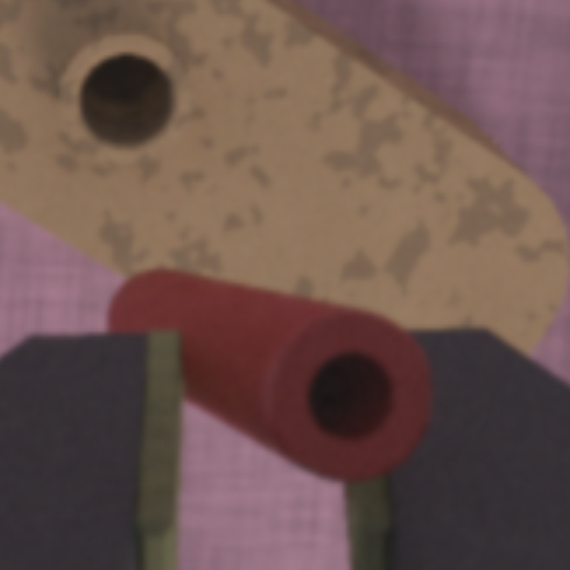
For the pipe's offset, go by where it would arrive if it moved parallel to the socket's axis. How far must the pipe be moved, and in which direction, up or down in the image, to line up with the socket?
7.0 mm up
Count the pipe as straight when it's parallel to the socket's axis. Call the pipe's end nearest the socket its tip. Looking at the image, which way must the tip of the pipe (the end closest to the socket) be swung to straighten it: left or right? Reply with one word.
right
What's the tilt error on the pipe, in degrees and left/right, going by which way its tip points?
6° left
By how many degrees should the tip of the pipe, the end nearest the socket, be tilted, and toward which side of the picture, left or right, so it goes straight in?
6° to the right
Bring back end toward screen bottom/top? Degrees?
Toward screen bottom, 15°
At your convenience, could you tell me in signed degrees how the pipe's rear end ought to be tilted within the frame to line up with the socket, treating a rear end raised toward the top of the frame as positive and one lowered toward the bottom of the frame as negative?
-15°
